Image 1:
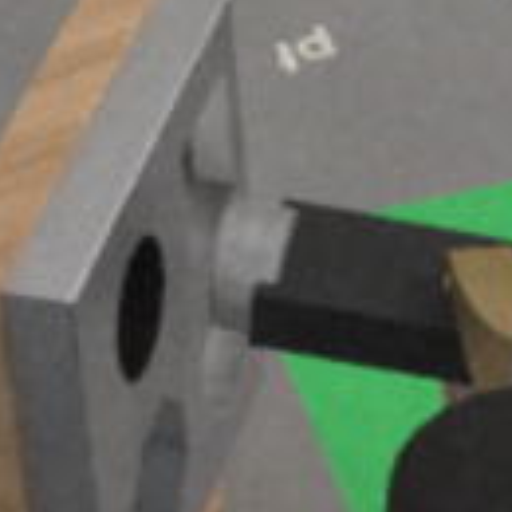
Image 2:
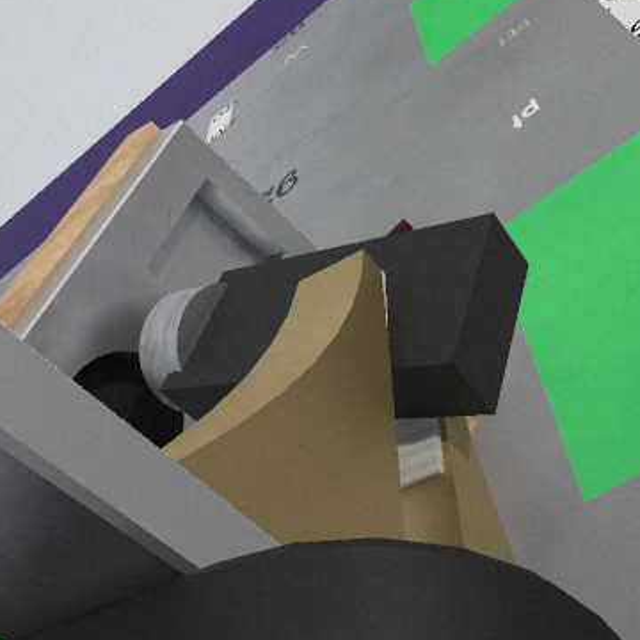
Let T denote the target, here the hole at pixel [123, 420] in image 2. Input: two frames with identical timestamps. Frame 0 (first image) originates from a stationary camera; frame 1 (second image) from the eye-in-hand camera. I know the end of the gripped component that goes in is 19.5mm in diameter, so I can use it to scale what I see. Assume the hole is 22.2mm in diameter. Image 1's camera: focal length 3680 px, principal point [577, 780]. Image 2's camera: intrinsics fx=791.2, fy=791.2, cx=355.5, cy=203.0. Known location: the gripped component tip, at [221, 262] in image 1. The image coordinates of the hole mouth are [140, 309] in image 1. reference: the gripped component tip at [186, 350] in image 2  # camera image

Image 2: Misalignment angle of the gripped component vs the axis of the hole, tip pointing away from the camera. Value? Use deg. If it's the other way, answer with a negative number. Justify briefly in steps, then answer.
Tip at [186, 350]
50 mm back along its center line: [446, 315]
If it were straight, that would be at [408, 312]
The difference has a component of 40.4 px further from the camera
At about 5.5 px/mm, that's 40.4 / 5.5 = 7.3 mm
Its rear end leans asin(7.3 / 50) = 8° that way, so its tip points nearer to the camera
Answer: -8

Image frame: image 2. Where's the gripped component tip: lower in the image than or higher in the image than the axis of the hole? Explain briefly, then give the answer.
Tip at [186, 350], hole at [123, 420]
Gap along the axis ≈ 8.8 mm
Pushed straight in, it lands at [159, 355]
Its miss has a component of 60.6 px toward the top of the picture
Scale that way ≈ 6.15 px/mm
Offset = 60.6 / 6.15 = 9.9 mm
Answer: Higher

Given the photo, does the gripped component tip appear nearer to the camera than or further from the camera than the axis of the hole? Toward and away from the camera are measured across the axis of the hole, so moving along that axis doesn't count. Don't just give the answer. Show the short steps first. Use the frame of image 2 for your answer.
Image 2: tip at [186, 350], hole at [123, 420]
Image 1: tip at [221, 262], hole at [140, 309]
Let g be the gap along the axis, d the offset away from image 2's camera, and s the offset downward in image 2
s ≈ -9.8 mm
In image 2 it looks 9.6 mm out along the axis: 0.45 g + 0.89 d + 0.07 s = 9.6
In image 1 it looks 10.9 mm out along the axis: 0.96 g + 0.29 d - 0.05 s = 10.9
Solving: g = 8.7 mm, d = 7.2 mm
Answer: Further

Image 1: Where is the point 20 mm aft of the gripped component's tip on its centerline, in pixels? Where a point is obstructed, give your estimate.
[353, 287]

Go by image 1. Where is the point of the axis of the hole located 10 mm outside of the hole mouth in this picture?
[205, 318]

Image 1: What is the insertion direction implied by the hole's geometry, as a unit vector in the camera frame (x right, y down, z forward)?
[-0.97, -0.16, 0.16]

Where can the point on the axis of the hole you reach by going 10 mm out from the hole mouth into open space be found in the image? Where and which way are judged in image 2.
[154, 418]

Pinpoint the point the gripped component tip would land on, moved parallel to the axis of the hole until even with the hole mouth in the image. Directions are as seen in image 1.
[165, 254]

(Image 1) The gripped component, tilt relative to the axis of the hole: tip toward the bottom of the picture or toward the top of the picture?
Up
